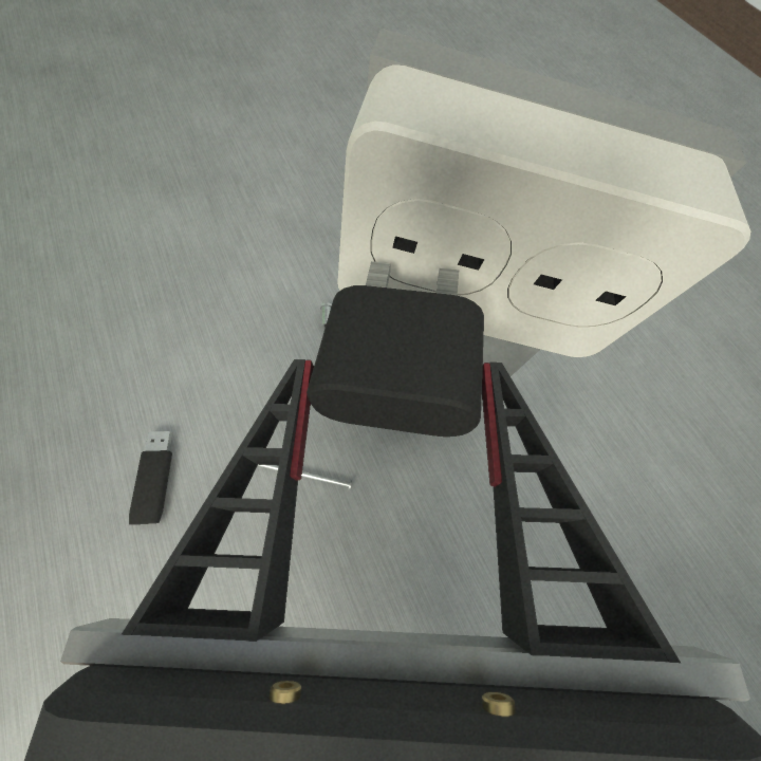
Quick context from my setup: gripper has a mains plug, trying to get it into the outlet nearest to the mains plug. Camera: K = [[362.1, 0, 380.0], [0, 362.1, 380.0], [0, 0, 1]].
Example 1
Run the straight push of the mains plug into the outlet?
No. Roll the mains plug 10 degrees clockwise, as seen from its rear end. Move the mains plug 6.6 mm to the right and 3.4 mm toward the viewer. Then push it straight in.
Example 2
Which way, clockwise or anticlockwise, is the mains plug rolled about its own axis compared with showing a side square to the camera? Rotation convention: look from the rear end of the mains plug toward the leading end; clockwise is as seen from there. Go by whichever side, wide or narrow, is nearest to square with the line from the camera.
anticlockwise
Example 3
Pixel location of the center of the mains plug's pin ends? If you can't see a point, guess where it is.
(414,269)
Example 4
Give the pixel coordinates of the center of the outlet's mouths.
(438,253)
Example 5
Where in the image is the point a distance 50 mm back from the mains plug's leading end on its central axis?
(392,408)
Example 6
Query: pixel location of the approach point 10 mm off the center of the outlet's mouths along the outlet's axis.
(434,277)
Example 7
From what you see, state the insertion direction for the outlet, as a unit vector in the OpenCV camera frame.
[0.19, -0.88, 0.44]
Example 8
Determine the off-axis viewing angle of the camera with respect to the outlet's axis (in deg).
44 degrees
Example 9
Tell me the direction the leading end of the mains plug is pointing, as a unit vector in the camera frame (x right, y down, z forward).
[0.16, -0.87, 0.47]
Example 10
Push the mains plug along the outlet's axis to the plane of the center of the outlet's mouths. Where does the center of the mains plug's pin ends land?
(416,258)
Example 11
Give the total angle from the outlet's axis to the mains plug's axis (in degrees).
2 degrees
